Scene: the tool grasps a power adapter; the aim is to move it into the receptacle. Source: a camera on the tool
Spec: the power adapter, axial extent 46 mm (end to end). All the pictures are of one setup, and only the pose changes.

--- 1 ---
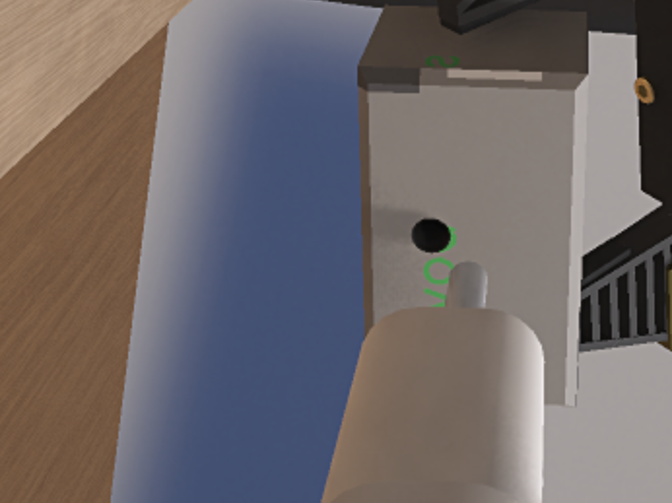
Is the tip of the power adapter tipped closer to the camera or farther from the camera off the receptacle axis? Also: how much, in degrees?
1° farther
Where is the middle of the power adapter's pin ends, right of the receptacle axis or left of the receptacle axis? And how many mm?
5 mm right
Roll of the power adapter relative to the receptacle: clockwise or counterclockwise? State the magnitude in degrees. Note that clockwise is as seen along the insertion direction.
0°

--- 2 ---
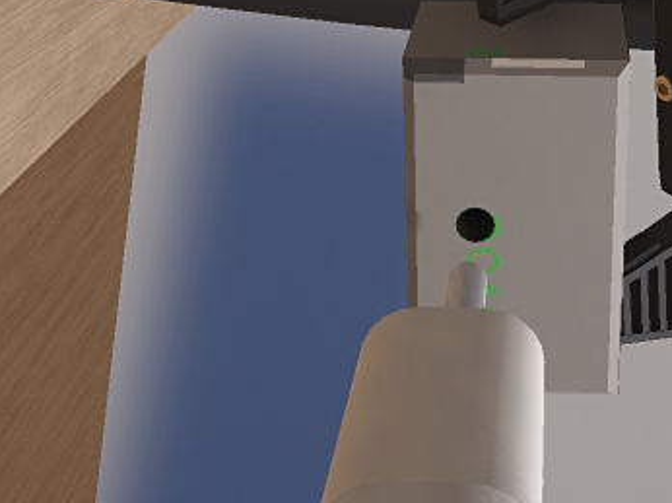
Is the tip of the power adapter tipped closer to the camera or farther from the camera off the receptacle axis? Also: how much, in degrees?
0°
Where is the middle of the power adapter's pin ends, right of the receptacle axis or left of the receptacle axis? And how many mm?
0 mm
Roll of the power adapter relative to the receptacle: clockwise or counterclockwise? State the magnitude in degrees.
0°

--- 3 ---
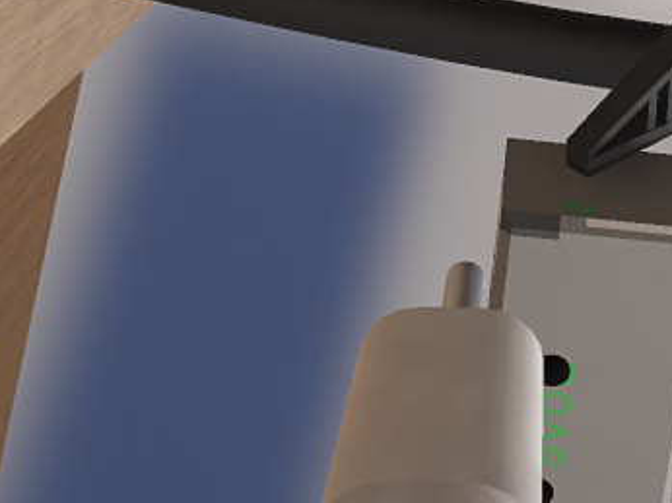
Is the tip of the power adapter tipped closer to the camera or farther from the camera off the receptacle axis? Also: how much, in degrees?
0°
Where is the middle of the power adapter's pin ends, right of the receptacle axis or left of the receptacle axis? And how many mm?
10 mm left
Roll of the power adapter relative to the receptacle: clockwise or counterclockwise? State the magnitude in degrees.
6° counterclockwise

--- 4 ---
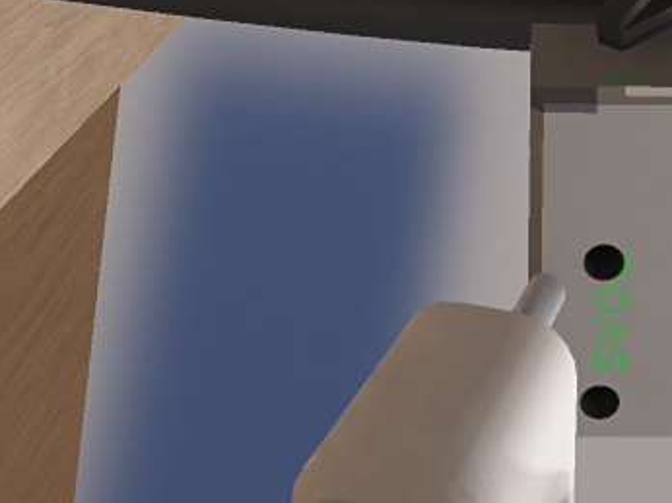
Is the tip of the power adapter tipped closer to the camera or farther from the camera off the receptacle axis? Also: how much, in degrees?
3° farther
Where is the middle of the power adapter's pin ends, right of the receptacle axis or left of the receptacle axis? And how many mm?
7 mm left
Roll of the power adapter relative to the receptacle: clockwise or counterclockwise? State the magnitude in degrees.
0°

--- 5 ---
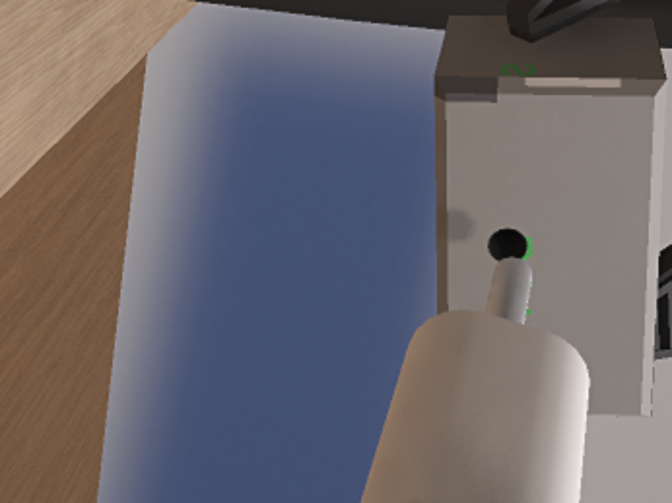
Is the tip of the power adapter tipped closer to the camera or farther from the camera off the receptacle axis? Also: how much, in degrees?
3° closer
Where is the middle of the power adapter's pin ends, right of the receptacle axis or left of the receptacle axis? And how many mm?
2 mm left
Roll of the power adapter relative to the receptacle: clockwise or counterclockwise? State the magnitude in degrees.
15° clockwise

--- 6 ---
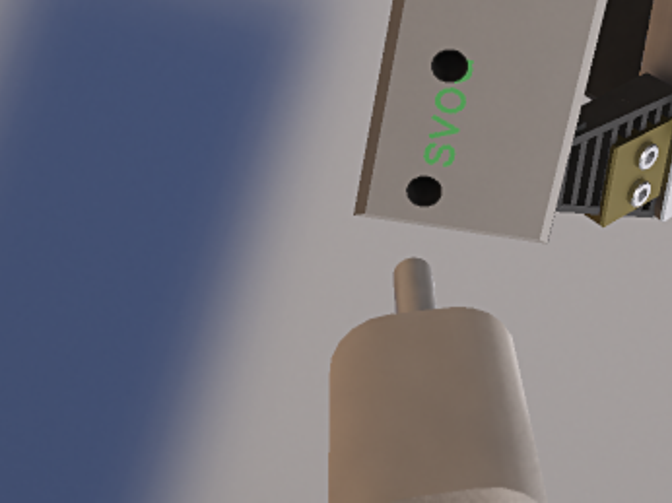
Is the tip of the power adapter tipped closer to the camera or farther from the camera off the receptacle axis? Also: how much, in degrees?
1° farther
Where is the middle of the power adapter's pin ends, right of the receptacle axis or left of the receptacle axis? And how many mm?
1 mm left
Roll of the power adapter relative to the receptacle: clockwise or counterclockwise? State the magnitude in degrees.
12° counterclockwise

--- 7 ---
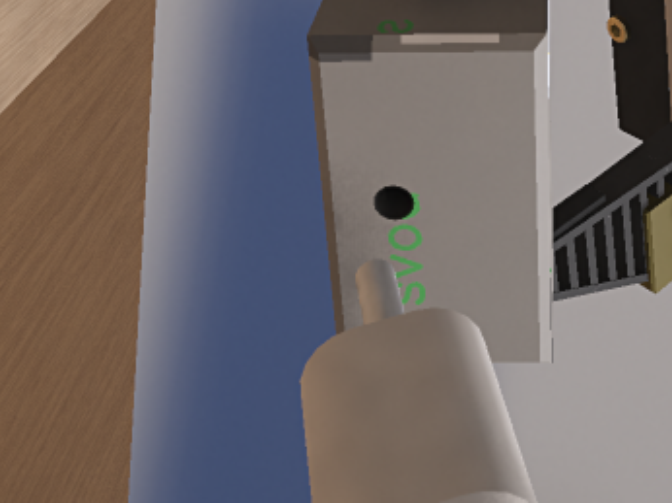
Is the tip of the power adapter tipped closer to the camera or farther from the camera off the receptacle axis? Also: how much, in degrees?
5° farther
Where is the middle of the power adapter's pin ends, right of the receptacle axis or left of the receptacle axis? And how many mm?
1 mm right
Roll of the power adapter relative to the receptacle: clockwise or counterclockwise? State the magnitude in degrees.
7° counterclockwise

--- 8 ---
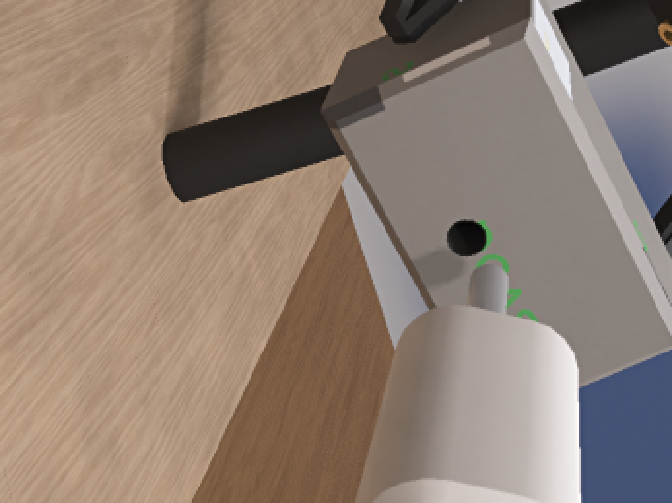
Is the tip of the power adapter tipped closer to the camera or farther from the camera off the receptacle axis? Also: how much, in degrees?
2° closer
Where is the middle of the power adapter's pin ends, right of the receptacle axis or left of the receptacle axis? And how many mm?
3 mm left
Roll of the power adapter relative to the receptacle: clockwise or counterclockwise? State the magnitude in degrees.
40° clockwise
